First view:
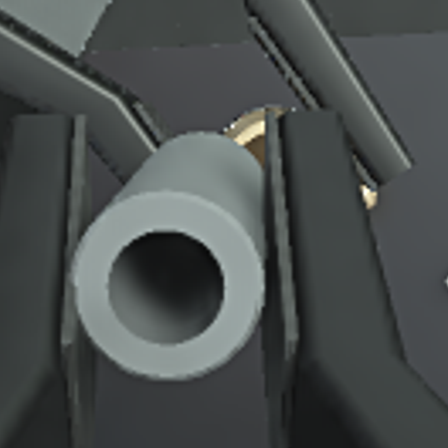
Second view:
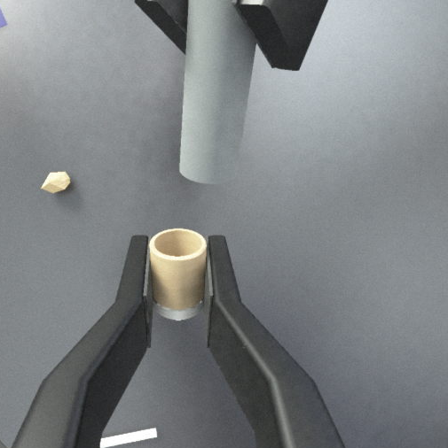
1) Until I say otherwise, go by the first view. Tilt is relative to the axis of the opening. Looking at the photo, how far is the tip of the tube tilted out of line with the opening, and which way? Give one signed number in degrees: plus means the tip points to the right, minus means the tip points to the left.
3.8°
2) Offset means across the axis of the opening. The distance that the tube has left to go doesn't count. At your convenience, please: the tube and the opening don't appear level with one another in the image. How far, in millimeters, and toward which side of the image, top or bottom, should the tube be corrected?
Toward the bottom, 1.7 mm
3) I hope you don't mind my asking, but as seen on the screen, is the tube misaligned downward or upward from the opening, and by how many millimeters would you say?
Upward, 1.7 mm
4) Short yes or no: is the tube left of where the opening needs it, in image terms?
Yes
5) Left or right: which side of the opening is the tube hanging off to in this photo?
left
